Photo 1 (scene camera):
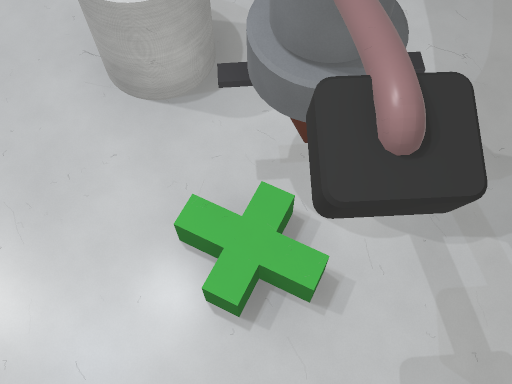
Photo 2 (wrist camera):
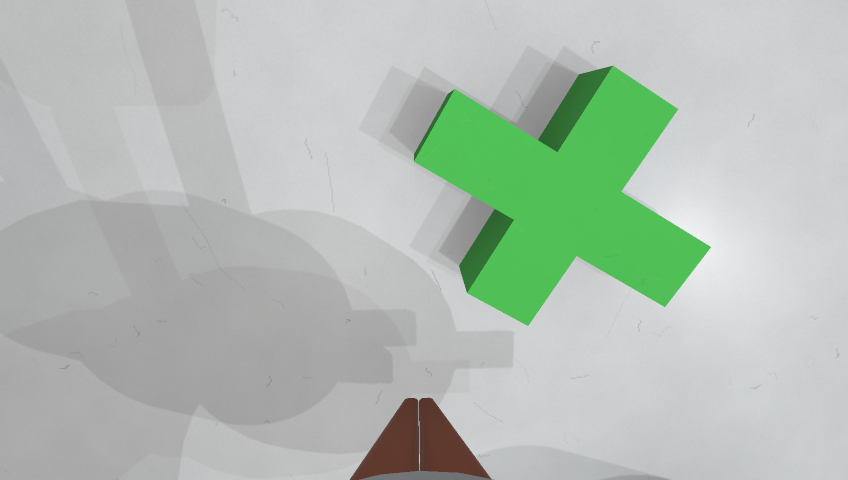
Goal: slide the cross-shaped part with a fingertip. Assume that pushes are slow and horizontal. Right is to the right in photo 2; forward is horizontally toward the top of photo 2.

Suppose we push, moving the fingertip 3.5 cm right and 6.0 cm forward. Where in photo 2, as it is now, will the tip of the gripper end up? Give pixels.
(530, 246)

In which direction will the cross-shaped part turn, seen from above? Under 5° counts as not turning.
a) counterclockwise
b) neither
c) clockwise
b
